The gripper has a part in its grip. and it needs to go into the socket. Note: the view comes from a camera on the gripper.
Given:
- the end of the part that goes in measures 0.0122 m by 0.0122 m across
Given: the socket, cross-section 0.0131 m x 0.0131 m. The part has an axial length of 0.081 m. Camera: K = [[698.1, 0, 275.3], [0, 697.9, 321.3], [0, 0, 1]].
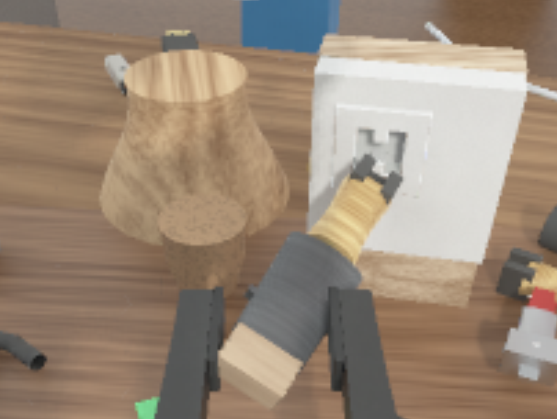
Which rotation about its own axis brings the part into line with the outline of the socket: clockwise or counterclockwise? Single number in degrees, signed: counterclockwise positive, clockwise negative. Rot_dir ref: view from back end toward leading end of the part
23
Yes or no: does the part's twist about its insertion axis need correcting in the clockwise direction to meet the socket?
No
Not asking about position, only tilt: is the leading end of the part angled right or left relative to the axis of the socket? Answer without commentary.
Right
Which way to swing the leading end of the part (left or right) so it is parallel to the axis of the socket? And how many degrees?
13 deg left
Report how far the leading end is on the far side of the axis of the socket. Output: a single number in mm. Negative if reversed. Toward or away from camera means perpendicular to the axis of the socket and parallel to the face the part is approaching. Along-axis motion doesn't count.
3.1
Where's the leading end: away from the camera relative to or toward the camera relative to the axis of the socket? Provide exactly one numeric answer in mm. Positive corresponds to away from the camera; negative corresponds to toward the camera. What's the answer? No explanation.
3.1
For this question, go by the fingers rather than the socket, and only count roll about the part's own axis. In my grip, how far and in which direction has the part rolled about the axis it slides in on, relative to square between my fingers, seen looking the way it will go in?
24° clockwise
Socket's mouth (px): (379, 153)
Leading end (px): (374, 180)
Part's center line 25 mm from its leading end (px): (343, 230)
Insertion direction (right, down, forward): [0.19, -0.67, 0.72]
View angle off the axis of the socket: 29 deg
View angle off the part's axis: 34 deg
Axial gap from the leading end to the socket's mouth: 9.4 mm
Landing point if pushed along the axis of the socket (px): (377, 163)
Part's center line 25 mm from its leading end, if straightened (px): (365, 234)
